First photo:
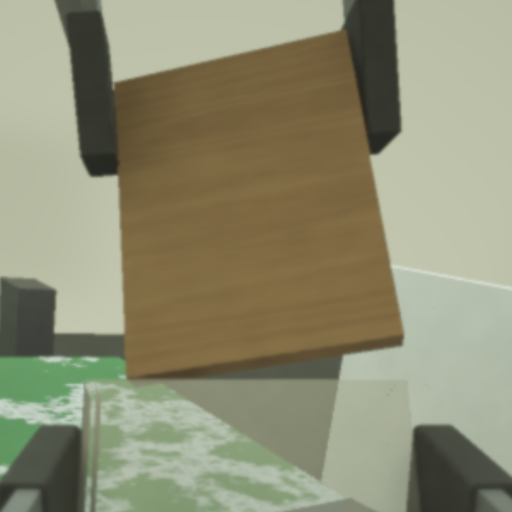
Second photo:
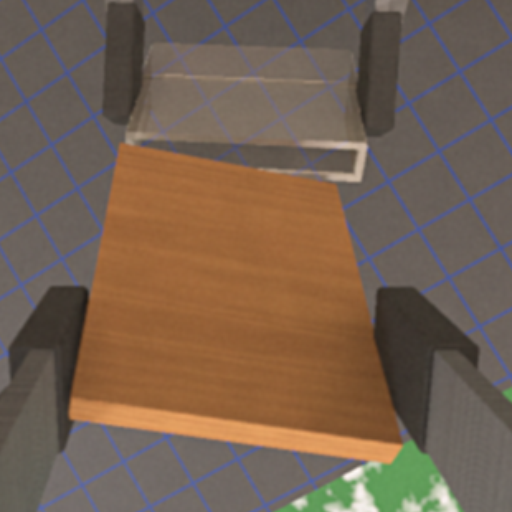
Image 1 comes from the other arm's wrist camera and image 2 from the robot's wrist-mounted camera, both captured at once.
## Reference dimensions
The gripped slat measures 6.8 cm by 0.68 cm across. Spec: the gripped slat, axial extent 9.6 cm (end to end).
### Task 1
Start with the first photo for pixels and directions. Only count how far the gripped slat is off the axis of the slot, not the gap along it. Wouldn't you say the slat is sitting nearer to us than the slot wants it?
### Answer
No
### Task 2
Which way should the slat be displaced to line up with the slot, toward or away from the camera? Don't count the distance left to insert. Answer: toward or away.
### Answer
toward
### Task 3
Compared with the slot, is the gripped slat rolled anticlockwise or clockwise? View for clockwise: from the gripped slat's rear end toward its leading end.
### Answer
Clockwise
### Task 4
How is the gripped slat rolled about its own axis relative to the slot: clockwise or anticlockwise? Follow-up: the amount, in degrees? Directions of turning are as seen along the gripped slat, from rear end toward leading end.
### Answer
Clockwise, 12 degrees
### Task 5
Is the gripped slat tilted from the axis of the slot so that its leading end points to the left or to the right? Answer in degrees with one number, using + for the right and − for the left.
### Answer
4
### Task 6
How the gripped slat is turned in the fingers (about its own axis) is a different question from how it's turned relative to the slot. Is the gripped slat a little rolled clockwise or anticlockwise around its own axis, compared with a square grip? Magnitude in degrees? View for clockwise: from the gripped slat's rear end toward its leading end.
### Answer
Clockwise, 12 degrees
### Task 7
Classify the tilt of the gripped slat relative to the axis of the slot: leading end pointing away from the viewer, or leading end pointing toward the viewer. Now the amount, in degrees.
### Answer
0 degrees
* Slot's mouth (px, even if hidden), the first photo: (244, 390)
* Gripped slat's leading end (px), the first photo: (262, 362)
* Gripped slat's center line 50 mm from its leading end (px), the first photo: (243, 194)
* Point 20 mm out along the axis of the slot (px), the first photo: (242, 316)
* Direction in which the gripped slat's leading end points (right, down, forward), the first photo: [0.07, 0.94, -0.35]
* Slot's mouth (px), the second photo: (243, 157)
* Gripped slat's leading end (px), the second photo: (227, 172)
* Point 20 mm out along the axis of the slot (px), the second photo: (241, 192)
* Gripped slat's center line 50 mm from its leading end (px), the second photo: (231, 280)
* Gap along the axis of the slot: 8 mm
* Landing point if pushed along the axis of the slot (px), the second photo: (228, 159)
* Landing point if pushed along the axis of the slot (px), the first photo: (263, 392)
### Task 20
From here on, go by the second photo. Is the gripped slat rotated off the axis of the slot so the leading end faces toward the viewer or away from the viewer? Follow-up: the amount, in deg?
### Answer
0 degrees
